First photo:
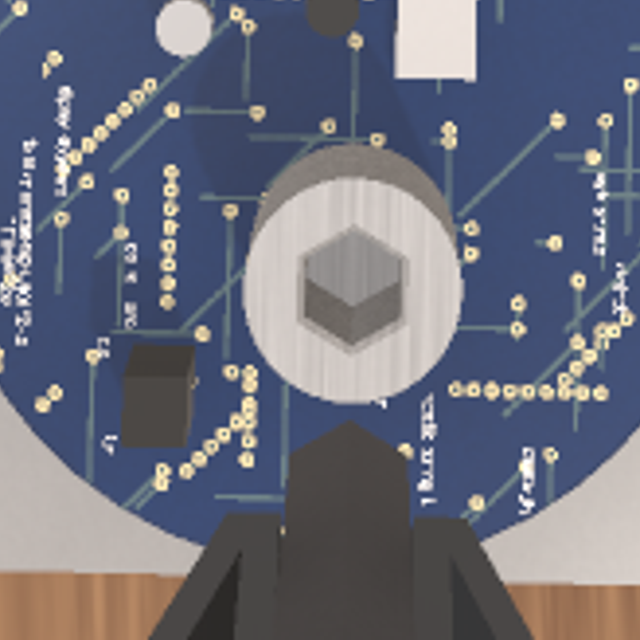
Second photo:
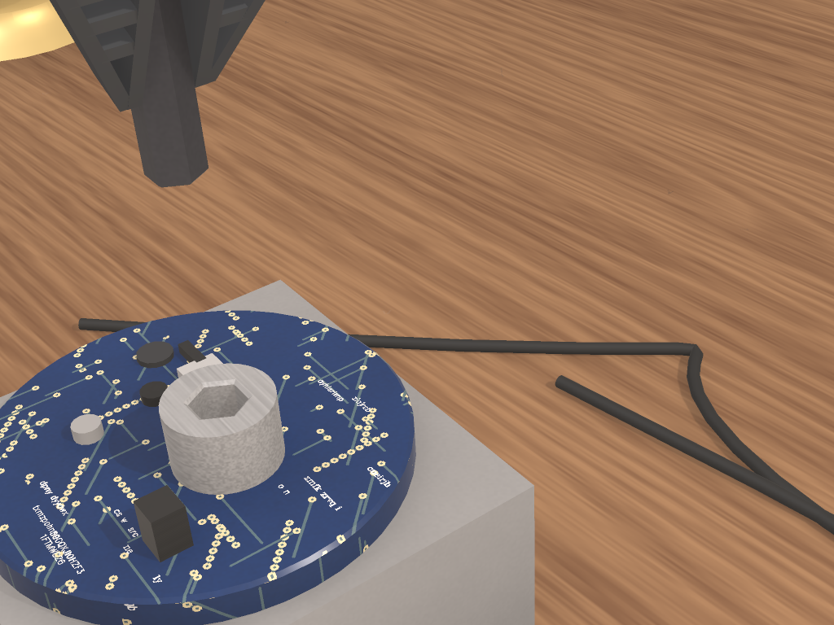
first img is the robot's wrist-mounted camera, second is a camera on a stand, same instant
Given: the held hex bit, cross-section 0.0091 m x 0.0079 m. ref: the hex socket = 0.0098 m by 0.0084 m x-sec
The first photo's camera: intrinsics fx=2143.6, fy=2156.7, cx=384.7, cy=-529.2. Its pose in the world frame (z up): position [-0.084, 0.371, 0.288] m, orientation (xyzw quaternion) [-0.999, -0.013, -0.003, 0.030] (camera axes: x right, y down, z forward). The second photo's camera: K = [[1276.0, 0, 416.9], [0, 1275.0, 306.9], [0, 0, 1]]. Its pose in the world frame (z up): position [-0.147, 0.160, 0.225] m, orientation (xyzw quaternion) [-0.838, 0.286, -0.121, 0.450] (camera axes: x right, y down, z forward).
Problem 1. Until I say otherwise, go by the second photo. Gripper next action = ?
It's lined up and straight, so slide it straight in.

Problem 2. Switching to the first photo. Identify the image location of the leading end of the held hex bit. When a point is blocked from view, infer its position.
[348, 486]

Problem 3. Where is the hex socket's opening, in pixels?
[352, 290]

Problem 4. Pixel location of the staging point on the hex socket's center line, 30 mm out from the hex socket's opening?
[349, 423]

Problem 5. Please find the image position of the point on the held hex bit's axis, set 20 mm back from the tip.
[344, 626]

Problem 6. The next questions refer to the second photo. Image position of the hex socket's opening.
[217, 399]

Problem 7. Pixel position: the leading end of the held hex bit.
[177, 174]

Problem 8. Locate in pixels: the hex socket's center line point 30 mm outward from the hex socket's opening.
[188, 239]

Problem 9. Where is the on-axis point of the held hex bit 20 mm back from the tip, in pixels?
[152, 42]

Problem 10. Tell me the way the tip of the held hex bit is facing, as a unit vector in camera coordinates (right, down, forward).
[0.06, 0.82, 0.56]

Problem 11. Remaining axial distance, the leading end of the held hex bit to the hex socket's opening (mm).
41 mm

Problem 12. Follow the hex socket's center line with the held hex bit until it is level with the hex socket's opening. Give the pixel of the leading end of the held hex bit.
[218, 399]

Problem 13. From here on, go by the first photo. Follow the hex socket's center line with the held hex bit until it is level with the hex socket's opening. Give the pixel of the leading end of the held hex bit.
[353, 291]
